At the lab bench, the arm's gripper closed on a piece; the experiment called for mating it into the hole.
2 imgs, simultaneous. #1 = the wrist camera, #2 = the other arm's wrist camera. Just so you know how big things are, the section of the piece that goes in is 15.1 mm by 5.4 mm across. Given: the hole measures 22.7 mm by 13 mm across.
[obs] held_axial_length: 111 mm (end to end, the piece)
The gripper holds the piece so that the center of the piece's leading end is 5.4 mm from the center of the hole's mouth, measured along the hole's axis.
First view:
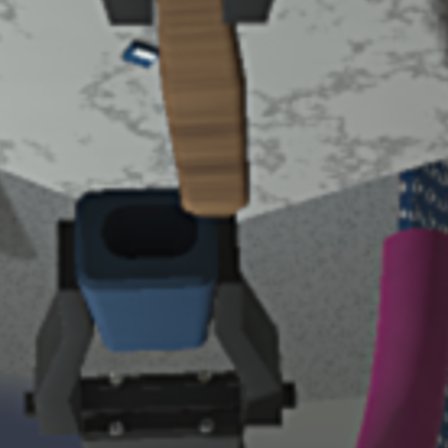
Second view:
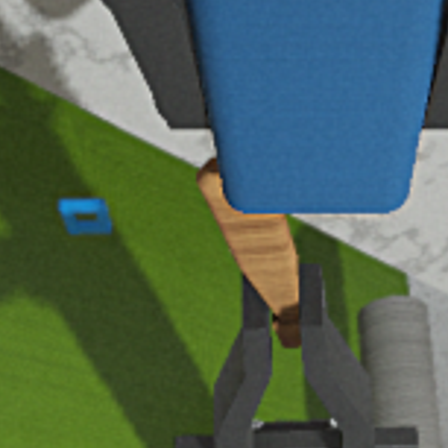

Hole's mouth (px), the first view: [149, 231]
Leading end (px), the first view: [217, 209]
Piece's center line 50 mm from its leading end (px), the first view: [199, 51]
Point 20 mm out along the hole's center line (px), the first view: [146, 195]
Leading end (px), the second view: [229, 163]
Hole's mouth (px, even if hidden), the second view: [310, 155]
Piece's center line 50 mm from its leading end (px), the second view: [270, 269]
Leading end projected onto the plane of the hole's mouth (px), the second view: [225, 143]
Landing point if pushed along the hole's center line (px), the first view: [216, 218]
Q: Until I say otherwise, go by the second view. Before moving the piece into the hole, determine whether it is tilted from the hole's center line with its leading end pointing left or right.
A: Left
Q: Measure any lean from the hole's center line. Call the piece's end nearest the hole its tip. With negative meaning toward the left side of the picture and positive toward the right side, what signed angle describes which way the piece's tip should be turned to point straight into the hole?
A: +6°
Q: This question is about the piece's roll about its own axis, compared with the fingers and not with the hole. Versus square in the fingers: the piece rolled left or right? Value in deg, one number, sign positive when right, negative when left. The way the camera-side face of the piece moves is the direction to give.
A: 0
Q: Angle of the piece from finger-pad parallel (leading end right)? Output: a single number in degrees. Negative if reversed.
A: -5
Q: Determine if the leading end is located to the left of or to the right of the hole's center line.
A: Left
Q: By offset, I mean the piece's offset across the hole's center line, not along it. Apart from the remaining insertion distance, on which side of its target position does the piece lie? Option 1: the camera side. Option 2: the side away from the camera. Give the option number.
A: 2
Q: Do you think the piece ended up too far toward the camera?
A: No
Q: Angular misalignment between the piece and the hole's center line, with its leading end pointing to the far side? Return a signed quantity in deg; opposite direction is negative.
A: -8
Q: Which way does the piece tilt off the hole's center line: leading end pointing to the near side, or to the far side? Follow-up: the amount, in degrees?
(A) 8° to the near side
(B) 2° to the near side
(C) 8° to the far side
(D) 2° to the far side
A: A
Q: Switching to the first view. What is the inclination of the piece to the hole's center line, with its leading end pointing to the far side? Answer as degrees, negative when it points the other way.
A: -8
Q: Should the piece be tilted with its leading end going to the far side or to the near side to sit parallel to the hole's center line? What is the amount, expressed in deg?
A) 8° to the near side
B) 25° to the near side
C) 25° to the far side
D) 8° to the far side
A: D
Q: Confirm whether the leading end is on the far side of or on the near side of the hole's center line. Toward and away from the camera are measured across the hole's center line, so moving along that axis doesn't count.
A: Far side
